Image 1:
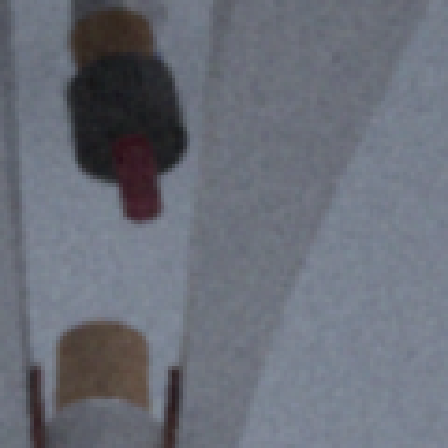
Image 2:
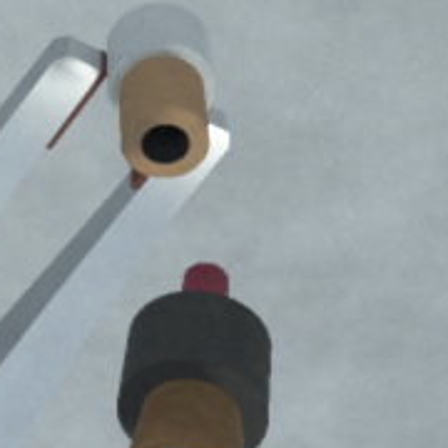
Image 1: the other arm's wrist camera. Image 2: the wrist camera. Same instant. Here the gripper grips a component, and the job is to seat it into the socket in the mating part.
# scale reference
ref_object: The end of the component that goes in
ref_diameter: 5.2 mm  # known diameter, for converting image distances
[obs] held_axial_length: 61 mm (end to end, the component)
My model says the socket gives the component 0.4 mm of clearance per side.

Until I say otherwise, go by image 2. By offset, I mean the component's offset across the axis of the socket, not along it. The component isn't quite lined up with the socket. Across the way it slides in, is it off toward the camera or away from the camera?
away

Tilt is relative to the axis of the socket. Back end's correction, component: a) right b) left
a

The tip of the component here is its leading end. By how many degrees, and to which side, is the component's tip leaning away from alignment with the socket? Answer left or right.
8 degrees, right

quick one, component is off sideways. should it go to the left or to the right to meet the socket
to the left

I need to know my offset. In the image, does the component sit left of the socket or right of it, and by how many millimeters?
Right of it, 3 mm
